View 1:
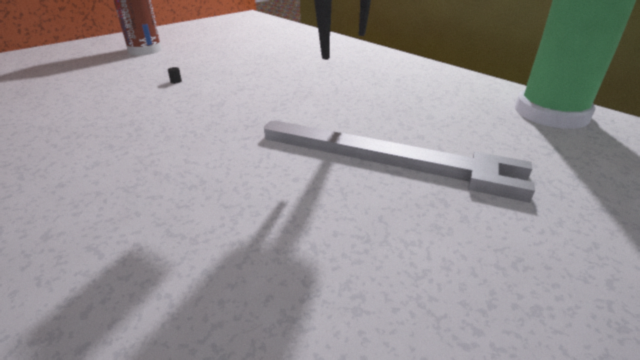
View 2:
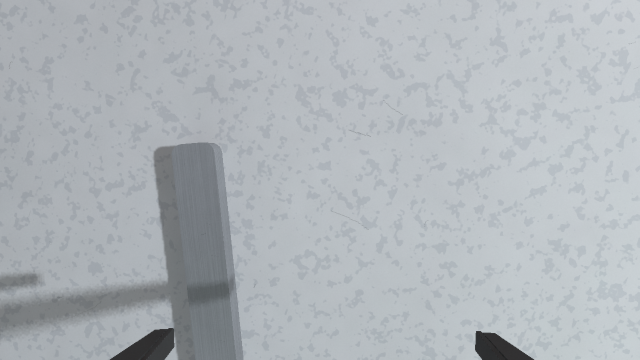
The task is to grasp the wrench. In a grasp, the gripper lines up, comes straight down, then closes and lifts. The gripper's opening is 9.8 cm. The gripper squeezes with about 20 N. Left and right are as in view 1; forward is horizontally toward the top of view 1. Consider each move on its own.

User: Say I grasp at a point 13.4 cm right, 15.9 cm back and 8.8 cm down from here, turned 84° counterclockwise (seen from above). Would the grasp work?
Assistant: No

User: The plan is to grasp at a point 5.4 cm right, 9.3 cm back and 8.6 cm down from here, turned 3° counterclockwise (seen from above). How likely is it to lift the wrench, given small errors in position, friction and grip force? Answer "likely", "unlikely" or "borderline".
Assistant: likely

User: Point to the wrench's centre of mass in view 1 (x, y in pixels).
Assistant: (397, 155)
